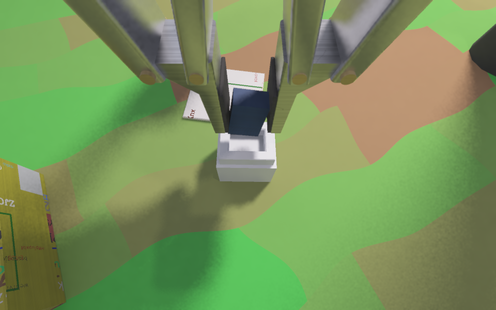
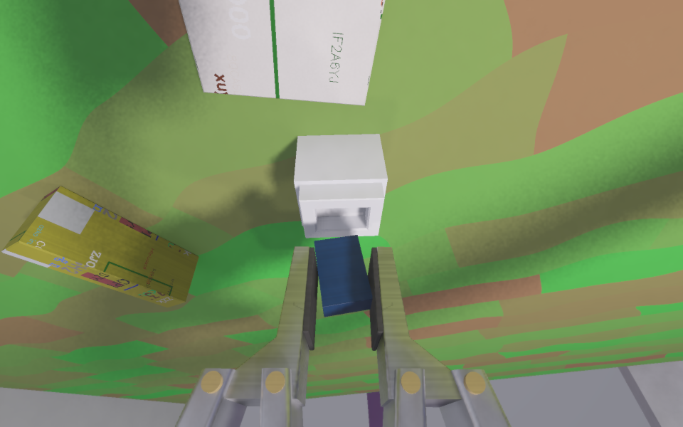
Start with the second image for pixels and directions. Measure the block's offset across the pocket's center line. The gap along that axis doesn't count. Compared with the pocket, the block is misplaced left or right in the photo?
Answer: Left
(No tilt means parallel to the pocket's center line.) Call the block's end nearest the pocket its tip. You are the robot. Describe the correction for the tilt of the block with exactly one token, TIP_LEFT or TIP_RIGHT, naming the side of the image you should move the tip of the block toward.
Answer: TIP_RIGHT
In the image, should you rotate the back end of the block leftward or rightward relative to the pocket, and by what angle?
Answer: Leftward, 7°
